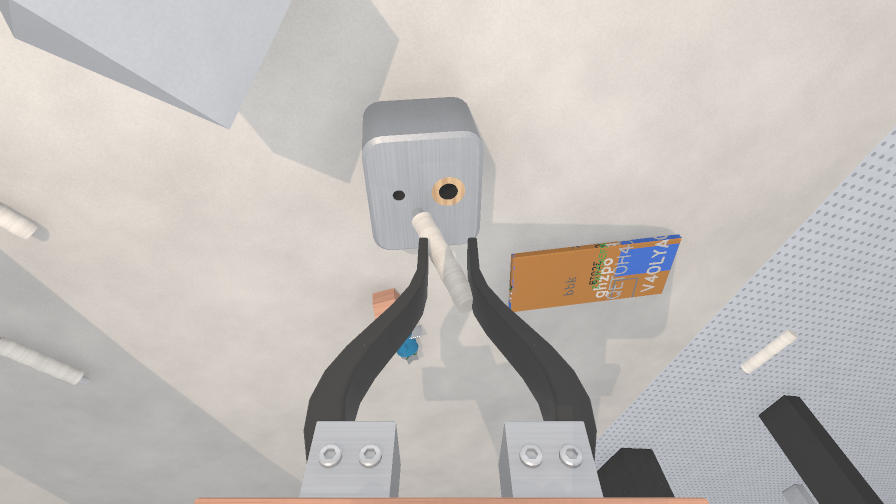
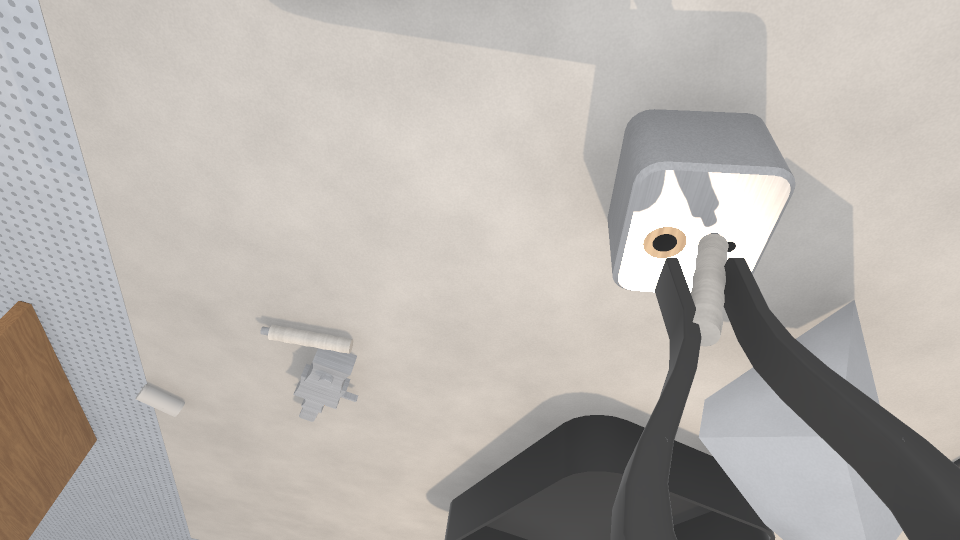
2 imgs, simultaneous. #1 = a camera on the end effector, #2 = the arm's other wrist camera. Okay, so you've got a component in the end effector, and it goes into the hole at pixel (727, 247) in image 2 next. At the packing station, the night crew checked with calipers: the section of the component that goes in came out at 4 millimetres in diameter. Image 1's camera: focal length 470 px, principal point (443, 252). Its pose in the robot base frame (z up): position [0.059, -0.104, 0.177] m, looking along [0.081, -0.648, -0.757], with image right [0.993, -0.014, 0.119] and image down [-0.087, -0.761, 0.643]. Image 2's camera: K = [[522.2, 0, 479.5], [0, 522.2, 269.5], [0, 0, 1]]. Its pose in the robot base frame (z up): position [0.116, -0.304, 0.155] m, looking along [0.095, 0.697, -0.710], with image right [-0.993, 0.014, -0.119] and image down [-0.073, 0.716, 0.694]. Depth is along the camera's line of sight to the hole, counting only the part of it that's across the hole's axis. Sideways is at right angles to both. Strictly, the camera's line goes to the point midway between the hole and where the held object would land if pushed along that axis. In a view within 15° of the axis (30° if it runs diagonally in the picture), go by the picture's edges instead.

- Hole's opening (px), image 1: (398, 195)
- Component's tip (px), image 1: (417, 211)
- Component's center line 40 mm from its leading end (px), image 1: (462, 293)
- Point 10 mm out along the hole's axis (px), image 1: (400, 211)
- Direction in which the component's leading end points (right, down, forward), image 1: [-0.40, -0.71, 0.58]
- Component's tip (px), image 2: (714, 238)
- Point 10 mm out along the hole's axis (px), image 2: (735, 270)
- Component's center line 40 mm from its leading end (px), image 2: (704, 320)
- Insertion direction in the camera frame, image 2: [0.12, -0.69, 0.71]
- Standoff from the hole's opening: 3 mm
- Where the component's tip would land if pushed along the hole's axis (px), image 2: (711, 231)
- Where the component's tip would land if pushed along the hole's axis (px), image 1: (416, 206)

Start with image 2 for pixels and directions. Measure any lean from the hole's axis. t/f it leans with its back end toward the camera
true

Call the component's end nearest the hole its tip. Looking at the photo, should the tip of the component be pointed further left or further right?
It should be pointed further left.

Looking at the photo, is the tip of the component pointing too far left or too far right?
It's pointing too far right.

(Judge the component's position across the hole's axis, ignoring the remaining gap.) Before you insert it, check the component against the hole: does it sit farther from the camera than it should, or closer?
Closer

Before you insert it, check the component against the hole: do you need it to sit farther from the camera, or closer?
Farther

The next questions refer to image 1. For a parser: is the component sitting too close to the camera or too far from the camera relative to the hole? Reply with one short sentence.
It is too far from the camera.
